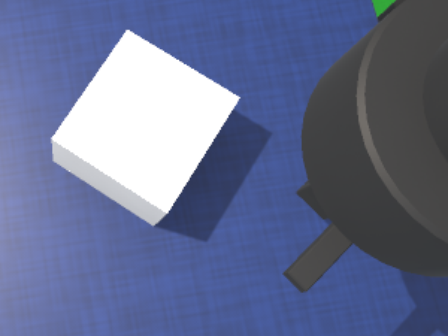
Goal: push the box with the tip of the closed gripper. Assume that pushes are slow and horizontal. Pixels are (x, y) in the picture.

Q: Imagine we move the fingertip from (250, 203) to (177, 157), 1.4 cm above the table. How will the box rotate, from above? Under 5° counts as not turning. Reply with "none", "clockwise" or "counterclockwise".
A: none
